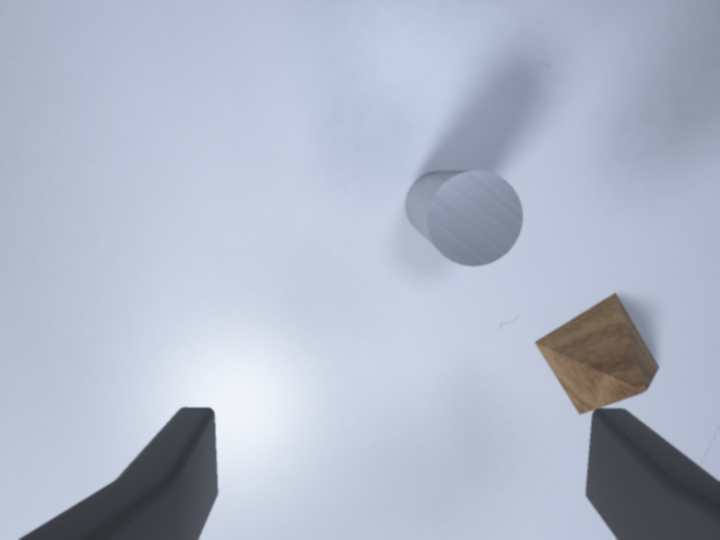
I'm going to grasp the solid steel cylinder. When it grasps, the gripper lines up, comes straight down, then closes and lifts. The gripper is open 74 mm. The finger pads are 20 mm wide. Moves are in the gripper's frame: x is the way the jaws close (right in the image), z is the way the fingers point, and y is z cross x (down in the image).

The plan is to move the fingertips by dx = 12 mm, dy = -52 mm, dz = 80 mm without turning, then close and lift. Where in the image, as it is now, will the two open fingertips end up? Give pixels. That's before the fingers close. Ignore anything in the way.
(308, 180) and (537, 182)

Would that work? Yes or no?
Yes

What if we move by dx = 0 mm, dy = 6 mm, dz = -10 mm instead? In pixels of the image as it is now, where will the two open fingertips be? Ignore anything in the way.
(205, 508) and (607, 509)

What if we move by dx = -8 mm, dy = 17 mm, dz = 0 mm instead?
(182, 532) and (544, 532)

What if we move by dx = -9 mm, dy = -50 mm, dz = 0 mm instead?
(159, 197) and (562, 200)
